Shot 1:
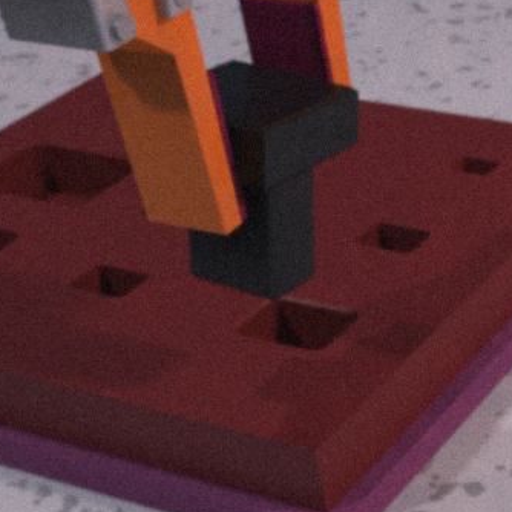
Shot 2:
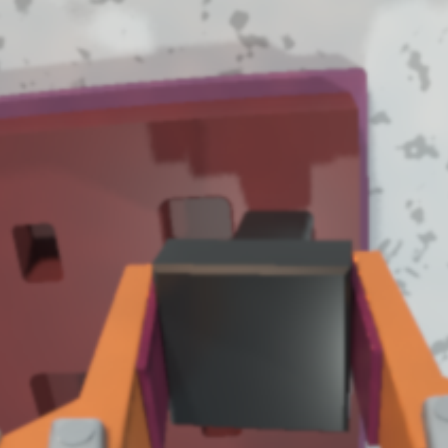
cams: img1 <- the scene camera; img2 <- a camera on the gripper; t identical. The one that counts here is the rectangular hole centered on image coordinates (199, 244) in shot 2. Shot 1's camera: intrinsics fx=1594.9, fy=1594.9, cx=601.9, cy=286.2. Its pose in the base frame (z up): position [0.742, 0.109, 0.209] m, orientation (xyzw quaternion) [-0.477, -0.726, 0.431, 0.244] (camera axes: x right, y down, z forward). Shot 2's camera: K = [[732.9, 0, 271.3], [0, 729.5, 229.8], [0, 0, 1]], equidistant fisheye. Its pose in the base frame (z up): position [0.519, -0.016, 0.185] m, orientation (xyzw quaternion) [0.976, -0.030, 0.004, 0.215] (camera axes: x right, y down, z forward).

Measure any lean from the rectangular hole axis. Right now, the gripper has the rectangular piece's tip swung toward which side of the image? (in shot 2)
Right
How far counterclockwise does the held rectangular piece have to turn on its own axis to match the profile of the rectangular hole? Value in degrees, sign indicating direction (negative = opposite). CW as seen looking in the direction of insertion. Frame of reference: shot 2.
0.8
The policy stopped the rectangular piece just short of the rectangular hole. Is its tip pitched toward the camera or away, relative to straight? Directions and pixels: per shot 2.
Its tip is pitched away from the camera.
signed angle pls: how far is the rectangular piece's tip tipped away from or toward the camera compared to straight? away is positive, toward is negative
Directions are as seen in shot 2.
+3.3°
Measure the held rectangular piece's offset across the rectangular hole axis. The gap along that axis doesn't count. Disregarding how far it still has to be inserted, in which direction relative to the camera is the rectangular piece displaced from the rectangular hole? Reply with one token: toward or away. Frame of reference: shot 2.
toward
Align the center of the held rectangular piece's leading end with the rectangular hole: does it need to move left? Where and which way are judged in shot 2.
yes
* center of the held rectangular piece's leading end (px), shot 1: [252, 277]
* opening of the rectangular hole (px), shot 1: [296, 321]
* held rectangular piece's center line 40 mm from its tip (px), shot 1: [247, 92]
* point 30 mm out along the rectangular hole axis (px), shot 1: [274, 203]
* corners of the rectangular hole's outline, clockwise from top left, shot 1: [231, 330], [274, 294], [360, 313], [319, 350]
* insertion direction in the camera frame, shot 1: [0.06, 0.86, 0.51]
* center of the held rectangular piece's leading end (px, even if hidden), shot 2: [280, 258]
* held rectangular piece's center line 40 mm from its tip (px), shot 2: [253, 355]
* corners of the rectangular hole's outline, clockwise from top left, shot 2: [159, 201], [228, 197], [236, 284], [171, 288]
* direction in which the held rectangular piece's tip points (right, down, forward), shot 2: [0.12, -0.36, 0.93]
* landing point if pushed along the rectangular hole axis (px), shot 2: [277, 213]
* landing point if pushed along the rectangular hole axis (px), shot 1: [271, 373]
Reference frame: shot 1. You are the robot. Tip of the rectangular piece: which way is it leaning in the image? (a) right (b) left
b
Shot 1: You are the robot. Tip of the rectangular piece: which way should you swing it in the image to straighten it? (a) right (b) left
a
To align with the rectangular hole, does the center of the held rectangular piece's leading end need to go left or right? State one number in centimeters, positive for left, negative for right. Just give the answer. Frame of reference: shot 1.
-0.7
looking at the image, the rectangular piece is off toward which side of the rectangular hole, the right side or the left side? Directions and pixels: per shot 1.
the left side
